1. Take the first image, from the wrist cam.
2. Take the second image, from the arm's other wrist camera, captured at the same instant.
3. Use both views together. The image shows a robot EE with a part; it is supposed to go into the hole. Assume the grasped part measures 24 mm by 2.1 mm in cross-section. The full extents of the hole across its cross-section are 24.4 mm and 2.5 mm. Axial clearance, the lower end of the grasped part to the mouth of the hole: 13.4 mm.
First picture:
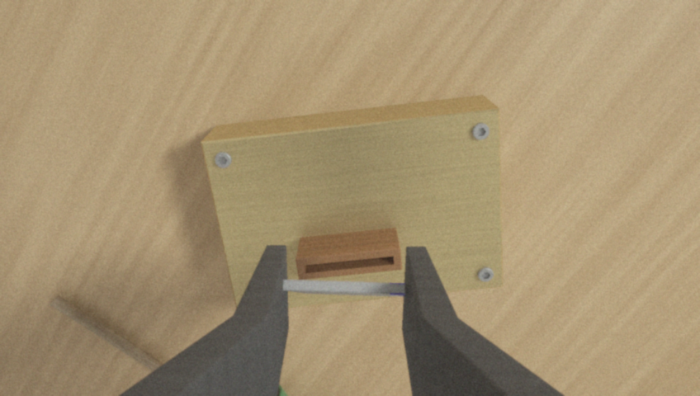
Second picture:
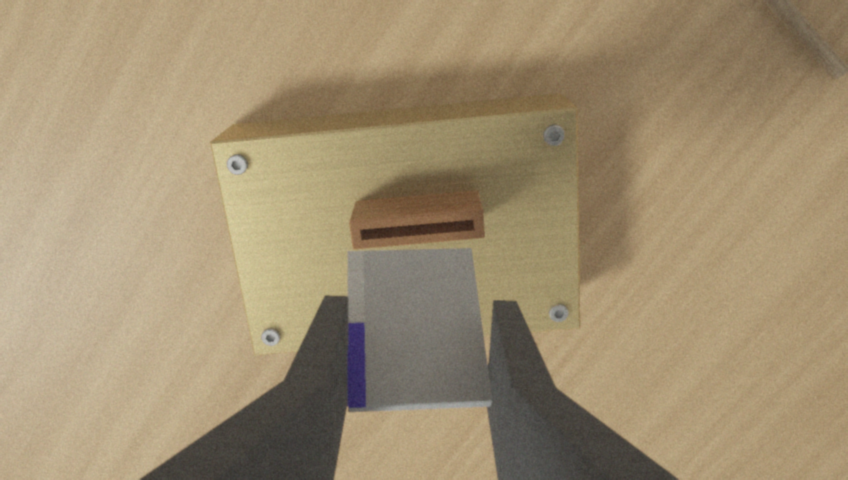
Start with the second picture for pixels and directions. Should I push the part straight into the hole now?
No. Swing the part's rear end 5.0° to the left and 31.6° toward the viewer, pivoting on its leading end. Roll it 7.1° anticlockwise, as seen from its rear end. Move the part 1.4 mm to the right. Then guide it straight in.
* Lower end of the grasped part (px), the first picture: (354, 291)
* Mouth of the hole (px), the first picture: (349, 264)
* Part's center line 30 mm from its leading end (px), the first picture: (344, 287)
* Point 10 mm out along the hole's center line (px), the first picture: (349, 283)
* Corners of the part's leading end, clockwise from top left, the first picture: (307, 285), (403, 288), (402, 296), (306, 293)
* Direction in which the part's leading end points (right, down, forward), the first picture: [0.08, 0.19, 0.98]
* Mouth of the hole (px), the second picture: (417, 230)
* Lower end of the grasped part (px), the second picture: (409, 252)
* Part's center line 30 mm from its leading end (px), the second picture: (419, 396)
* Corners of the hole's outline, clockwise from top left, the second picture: (359, 229), (474, 219), (474, 230), (361, 240)
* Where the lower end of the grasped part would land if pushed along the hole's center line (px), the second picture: (410, 228)
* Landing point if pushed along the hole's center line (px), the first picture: (354, 265)
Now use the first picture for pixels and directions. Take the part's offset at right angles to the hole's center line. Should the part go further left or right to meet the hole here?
left
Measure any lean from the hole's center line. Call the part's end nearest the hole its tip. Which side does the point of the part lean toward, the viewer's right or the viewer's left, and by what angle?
The viewer's right, 4.2°
